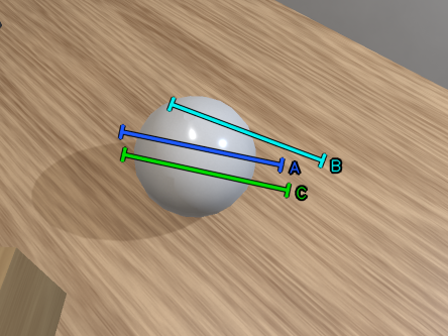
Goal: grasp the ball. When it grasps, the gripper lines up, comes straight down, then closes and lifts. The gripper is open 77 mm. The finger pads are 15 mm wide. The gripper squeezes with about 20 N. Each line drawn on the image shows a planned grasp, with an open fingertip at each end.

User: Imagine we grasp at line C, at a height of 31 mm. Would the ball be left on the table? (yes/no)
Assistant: no
